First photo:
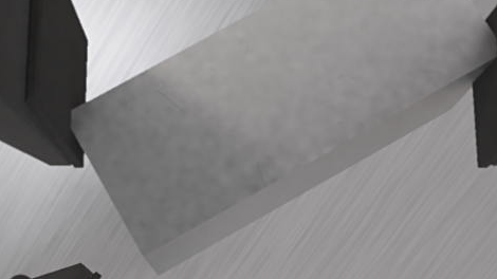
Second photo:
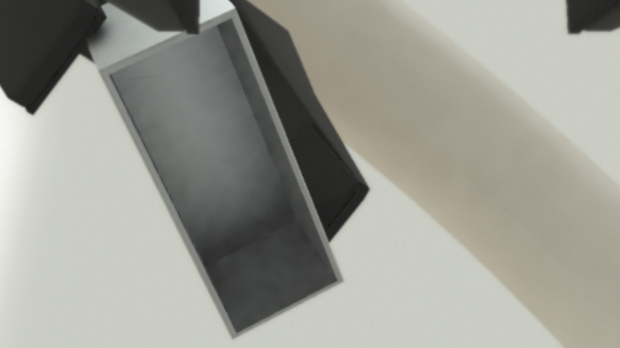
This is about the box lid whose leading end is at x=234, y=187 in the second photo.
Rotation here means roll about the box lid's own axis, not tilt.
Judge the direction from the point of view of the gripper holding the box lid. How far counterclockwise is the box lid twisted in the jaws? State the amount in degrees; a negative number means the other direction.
29.9
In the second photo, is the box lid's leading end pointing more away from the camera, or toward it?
toward
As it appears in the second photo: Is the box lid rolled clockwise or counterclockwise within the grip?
clockwise
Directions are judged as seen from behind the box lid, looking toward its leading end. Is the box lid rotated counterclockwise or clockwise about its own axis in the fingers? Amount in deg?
counterclockwise, 29.9°
